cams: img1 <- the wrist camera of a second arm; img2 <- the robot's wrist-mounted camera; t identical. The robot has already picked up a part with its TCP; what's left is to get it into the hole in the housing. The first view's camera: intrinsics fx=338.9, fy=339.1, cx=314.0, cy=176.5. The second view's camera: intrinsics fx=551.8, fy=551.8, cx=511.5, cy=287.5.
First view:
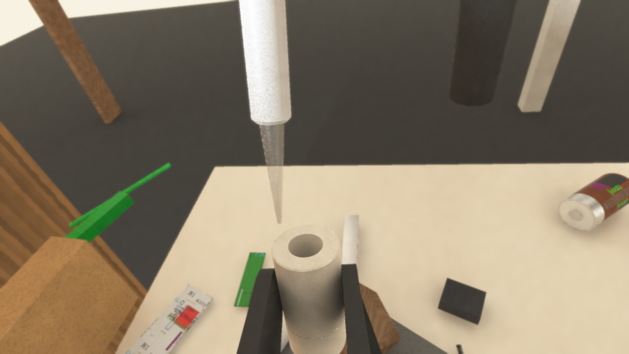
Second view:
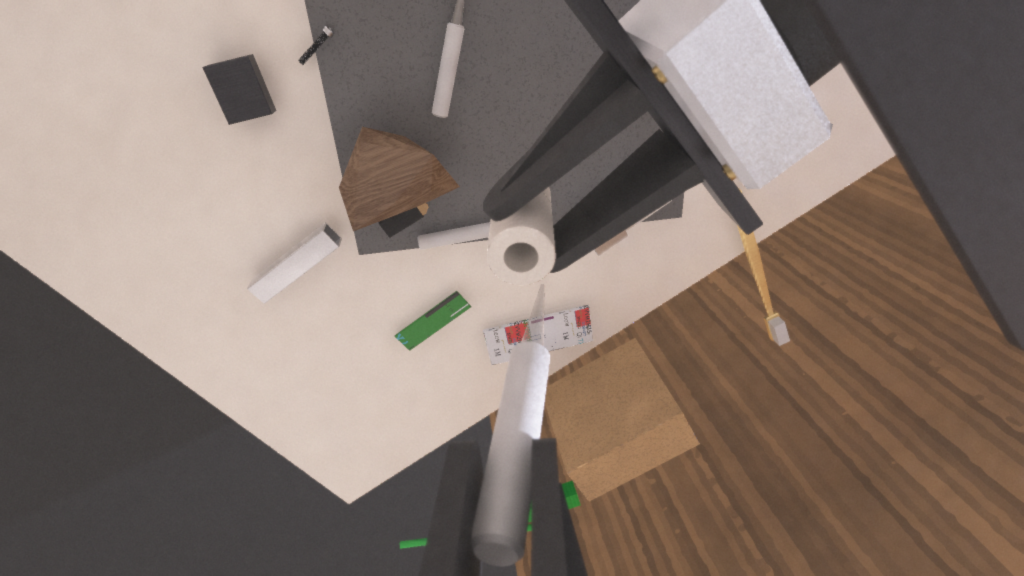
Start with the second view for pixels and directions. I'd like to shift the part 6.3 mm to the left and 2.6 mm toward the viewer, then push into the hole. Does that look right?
No. Swing the part's back end 7° to the right, pivoting on its tip. Then make that move, and push it straight in.
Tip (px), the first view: (279, 222)
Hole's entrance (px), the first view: (305, 245)
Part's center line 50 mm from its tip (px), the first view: (264, 27)
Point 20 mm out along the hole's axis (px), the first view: (298, 189)
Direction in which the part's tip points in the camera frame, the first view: [0.02, 0.92, 0.40]
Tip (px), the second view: (542, 285)
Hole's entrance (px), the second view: (521, 257)
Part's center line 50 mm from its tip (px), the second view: (519, 419)
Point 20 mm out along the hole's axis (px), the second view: (520, 295)
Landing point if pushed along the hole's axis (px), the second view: (541, 264)
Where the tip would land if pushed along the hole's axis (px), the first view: (284, 253)
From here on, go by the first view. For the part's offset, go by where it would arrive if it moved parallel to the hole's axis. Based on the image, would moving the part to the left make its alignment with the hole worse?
Yes
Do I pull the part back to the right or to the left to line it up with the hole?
right
